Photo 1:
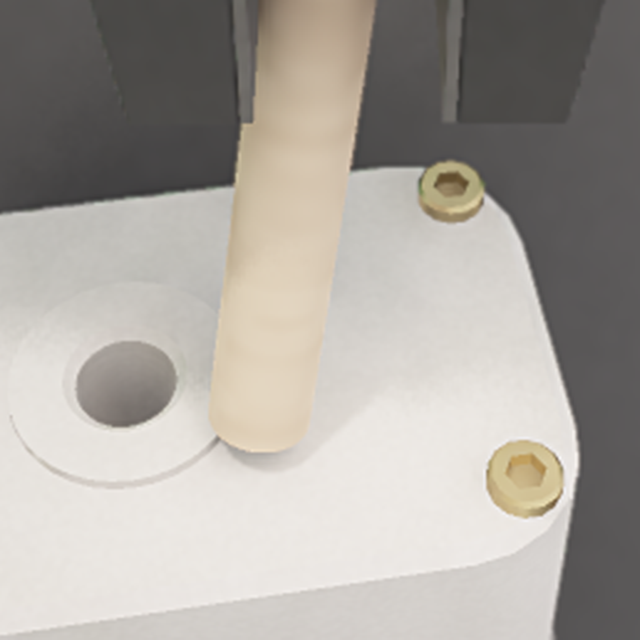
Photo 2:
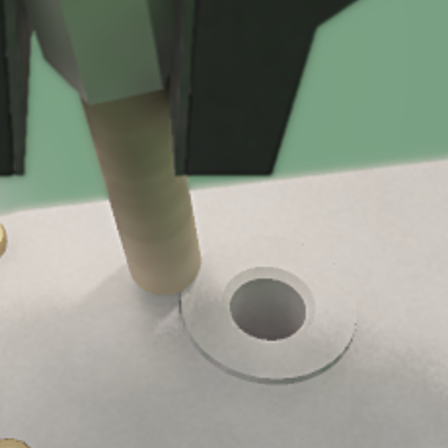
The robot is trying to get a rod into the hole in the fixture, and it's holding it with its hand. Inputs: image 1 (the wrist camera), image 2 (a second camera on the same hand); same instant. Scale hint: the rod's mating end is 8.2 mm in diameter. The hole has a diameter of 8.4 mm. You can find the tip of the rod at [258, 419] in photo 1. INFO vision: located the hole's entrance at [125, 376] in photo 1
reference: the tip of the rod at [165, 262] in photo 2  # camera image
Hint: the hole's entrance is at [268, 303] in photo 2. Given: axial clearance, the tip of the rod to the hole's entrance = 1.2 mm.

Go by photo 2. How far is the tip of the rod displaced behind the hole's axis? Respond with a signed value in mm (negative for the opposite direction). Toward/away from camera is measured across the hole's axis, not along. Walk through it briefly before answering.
Photo 2: leading end at [165, 262], hole at [268, 303]
Photo 1: leading end at [258, 419], hole at [125, 376]
Let g be the gap along the axis, d the offset away from photo 2's camera, and s the offset to the right in photo 2
s ≈ -11.8 mm
In photo 2 it looks 2.7 mm out along the axis: 0.6 g + 0.8 d + 0.05 s = 2.7
In photo 1 it looks -5.3 mm out along the axis: 0.56 g - 0.77 d + 0.29 s = -5.3
Solving: g = 1.1 mm, d = 3.3 mm
=> +3.3
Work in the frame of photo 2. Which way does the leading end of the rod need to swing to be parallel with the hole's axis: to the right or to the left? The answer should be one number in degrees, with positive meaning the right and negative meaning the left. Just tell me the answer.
-5
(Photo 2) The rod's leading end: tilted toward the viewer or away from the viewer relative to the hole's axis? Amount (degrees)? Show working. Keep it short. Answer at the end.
Leading end at [165, 262]
30 mm back along its center line: [135, 133]
If it were straight, that would be at [174, 67]
The difference has a component of 60.2 px toward the viewer
At about 7.46 px/mm, that's 60.2 / 7.46 = 8.1 mm
Its rear end leans asin(8.1 / 30) = 16° that way, so its leading end points away from the viewer
=> 16° away
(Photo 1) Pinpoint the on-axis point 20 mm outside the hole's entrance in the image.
[100, 224]
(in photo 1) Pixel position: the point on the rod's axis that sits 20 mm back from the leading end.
[286, 218]
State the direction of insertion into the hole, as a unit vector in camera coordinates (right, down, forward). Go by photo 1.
[0.00, 0.73, 0.68]
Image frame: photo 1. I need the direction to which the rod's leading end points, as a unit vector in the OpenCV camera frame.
[-0.13, 0.87, 0.47]
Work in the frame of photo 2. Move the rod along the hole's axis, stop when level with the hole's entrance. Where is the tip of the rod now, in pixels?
[164, 268]
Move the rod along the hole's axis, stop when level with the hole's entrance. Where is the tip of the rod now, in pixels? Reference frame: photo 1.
[259, 427]
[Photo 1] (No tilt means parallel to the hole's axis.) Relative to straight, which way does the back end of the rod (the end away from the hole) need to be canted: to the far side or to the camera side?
Camera side
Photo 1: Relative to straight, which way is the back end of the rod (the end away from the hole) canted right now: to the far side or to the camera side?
Far side
